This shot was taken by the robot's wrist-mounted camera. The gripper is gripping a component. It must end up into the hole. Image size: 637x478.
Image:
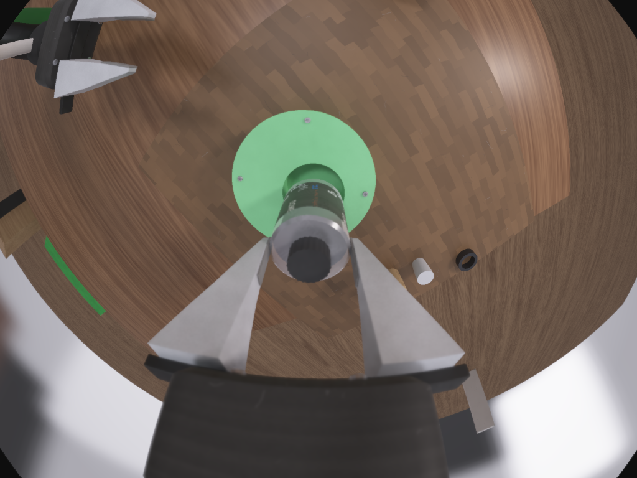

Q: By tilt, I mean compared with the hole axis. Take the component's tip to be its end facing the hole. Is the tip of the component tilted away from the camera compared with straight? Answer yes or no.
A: no
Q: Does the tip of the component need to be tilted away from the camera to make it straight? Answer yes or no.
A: yes
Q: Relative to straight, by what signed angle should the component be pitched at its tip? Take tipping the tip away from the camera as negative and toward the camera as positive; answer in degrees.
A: -1.9°
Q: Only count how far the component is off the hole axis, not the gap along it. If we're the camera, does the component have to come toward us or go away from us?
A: toward us
